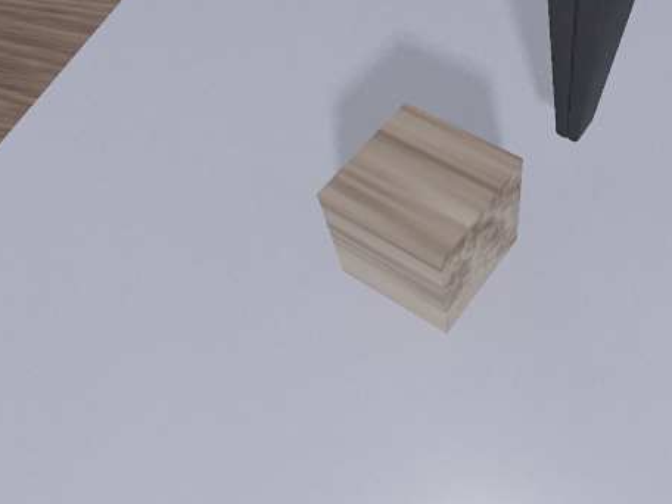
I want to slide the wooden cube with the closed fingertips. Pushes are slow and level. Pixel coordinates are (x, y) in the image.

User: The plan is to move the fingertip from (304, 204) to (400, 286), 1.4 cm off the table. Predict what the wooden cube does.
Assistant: It slides, and turns counterclockwise by about 45° (seen from above).
